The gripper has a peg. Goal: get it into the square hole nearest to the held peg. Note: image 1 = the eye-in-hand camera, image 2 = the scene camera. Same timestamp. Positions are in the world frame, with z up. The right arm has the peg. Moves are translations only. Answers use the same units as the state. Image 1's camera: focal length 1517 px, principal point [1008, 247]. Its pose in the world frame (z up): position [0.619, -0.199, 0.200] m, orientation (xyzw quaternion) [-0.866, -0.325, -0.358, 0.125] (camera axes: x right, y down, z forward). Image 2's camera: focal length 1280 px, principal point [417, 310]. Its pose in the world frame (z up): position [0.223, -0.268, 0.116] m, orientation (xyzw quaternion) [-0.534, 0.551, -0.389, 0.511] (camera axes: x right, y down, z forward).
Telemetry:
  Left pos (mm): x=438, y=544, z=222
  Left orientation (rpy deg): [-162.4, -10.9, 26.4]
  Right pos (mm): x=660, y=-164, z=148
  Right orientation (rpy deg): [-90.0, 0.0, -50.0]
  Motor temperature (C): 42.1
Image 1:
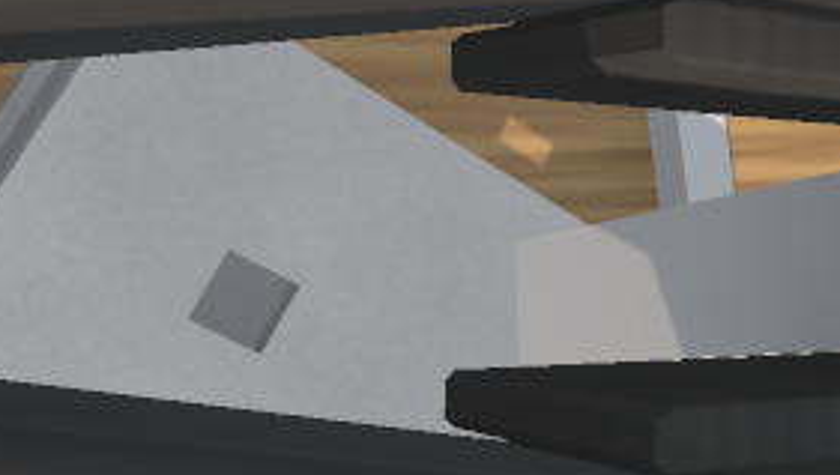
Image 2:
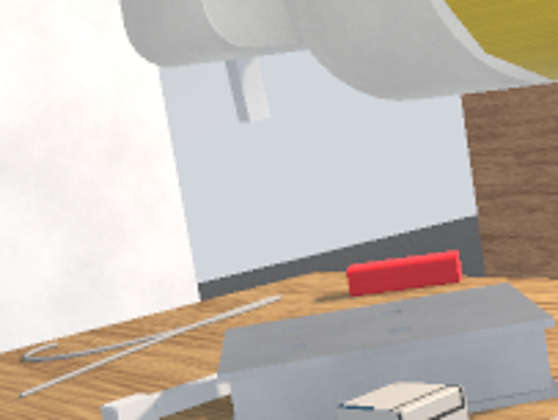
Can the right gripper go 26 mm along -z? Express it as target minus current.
x=0, y=0, z=-26
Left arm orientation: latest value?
[-162.4, -10.9, 26.4]
